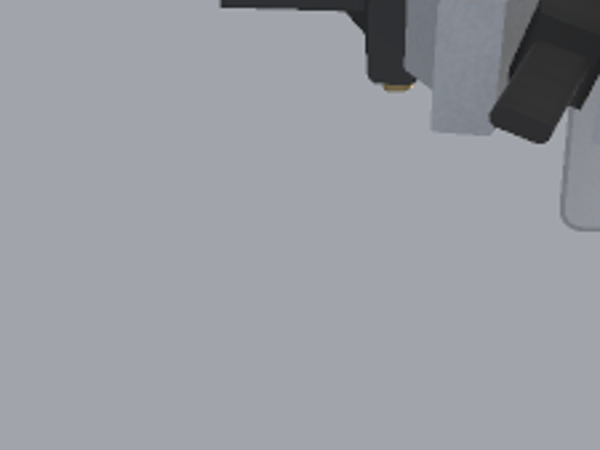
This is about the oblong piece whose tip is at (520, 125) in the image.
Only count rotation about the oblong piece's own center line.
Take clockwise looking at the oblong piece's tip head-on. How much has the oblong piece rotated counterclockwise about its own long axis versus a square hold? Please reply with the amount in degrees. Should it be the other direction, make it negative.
-18

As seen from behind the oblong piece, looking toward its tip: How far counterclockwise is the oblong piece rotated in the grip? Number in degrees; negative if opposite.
+18

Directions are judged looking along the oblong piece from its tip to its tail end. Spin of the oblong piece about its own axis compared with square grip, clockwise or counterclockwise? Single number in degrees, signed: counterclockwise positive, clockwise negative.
-18
